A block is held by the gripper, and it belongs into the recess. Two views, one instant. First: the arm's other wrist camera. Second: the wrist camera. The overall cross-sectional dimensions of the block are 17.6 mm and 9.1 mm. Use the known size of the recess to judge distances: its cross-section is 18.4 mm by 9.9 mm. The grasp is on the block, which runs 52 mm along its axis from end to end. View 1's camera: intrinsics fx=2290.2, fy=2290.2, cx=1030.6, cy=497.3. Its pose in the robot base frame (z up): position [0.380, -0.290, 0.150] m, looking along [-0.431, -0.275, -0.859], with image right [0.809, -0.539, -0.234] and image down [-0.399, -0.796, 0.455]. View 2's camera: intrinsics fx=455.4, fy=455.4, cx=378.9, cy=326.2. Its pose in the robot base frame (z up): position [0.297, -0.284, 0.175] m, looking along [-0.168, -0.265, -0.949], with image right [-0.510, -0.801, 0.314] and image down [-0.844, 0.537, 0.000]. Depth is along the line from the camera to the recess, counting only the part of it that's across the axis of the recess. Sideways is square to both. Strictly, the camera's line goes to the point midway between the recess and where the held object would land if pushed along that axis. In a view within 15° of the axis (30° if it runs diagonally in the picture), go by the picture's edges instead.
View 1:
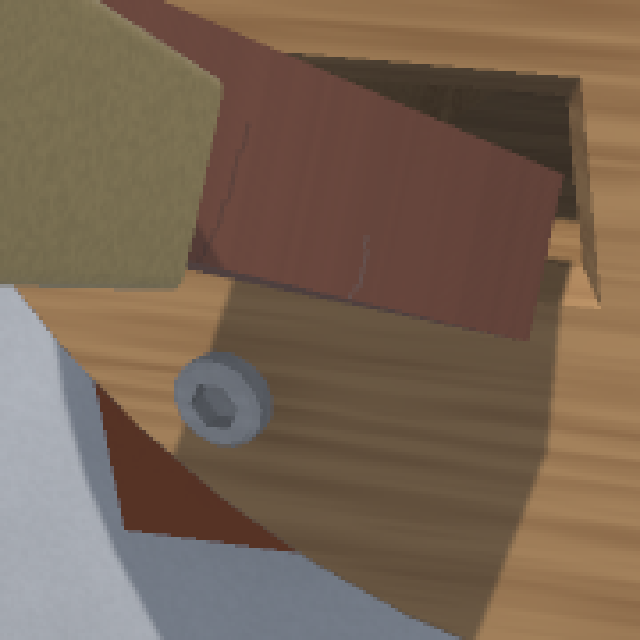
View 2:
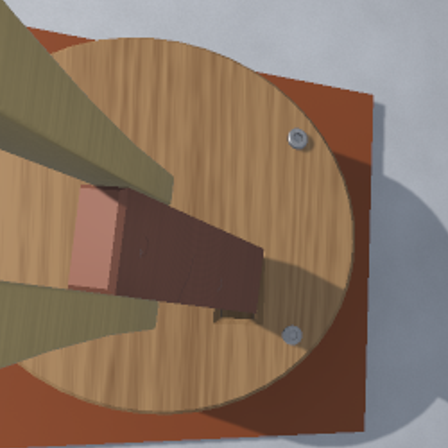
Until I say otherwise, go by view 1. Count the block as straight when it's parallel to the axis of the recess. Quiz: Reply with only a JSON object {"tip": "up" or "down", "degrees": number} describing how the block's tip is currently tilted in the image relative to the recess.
{"tip": "down", "degrees": 22}
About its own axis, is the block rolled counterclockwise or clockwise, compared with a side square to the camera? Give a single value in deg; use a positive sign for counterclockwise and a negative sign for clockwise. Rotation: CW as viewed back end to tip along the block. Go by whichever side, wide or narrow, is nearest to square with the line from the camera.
6
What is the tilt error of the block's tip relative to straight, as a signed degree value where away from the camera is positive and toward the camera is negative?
+19°
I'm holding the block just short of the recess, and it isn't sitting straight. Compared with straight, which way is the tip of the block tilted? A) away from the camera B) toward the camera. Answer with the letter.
A
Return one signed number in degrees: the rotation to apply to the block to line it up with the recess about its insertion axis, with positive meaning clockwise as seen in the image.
-6
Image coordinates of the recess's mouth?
(407, 178)
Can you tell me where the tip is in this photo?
(402, 230)
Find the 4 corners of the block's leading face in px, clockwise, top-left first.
(285, 137), (552, 189), (523, 325), (257, 269)
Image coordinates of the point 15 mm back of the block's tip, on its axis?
(260, 184)
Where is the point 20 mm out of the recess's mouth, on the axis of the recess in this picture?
(212, 318)
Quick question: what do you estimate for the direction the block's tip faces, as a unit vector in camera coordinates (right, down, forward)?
[0.19, 0.03, 0.98]
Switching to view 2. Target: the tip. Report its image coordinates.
(246, 280)
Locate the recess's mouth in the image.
(239, 285)
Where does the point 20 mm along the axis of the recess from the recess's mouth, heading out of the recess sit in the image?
(241, 278)
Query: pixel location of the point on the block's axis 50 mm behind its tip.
(103, 240)
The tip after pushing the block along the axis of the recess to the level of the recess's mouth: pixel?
(245, 281)
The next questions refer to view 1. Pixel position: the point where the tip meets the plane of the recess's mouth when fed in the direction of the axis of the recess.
(433, 207)
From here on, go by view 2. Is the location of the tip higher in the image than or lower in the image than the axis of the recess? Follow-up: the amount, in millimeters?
higher, 1.3 mm
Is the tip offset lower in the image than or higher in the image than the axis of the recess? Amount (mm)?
higher, 1.3 mm
